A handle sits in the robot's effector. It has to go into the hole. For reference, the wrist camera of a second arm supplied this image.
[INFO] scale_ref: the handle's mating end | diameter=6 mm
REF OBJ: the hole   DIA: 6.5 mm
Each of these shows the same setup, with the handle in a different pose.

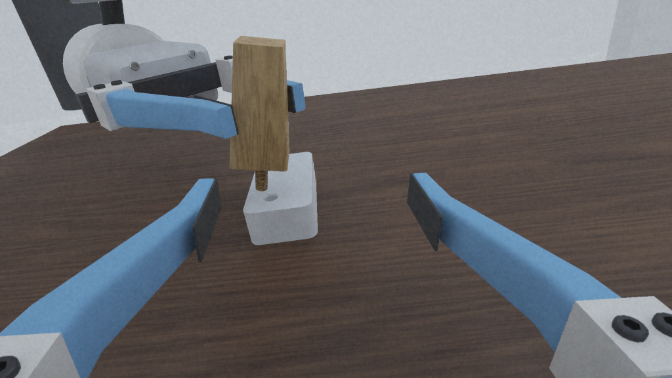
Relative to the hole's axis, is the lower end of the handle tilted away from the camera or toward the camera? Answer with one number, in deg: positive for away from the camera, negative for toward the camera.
+5
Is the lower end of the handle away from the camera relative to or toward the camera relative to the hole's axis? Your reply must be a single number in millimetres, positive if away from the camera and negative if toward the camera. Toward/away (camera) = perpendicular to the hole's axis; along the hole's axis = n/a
+1.4
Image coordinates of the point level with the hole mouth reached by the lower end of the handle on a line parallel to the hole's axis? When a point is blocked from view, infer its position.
(263, 197)

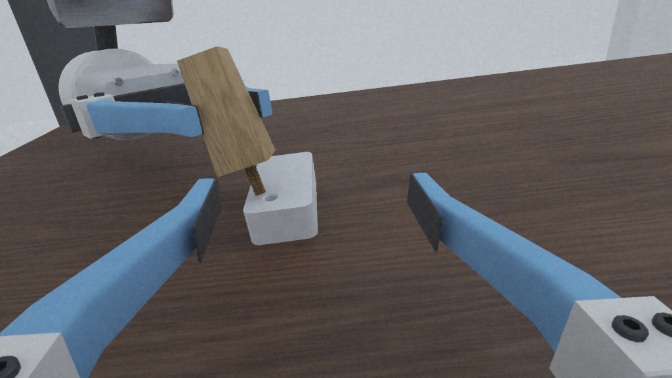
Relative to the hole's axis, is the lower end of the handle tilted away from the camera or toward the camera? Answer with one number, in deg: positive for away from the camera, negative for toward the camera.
-13
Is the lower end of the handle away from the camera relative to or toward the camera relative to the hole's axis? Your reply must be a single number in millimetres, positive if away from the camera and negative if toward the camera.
+2.1
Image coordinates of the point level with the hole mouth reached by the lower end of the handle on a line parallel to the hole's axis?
(261, 197)

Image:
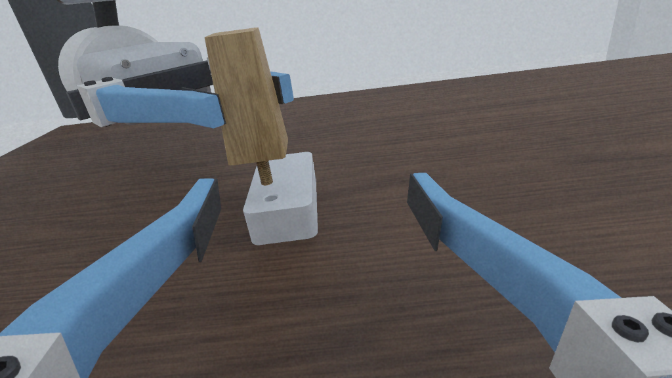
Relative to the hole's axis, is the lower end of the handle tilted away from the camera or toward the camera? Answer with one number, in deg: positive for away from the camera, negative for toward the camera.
0
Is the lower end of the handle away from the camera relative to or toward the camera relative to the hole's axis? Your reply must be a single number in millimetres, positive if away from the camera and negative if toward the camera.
0.0
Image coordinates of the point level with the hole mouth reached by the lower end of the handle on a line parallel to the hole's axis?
(270, 197)

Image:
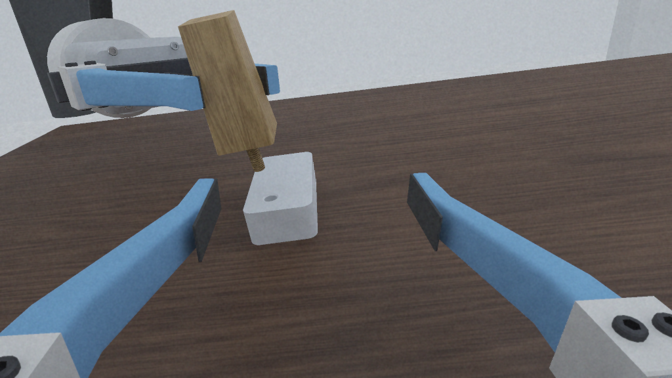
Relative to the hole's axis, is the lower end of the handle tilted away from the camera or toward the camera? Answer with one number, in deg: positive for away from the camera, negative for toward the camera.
+4
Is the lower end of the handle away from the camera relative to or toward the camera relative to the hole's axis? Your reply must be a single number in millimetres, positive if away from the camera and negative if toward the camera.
+3.3
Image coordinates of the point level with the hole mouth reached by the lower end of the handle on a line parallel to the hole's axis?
(265, 195)
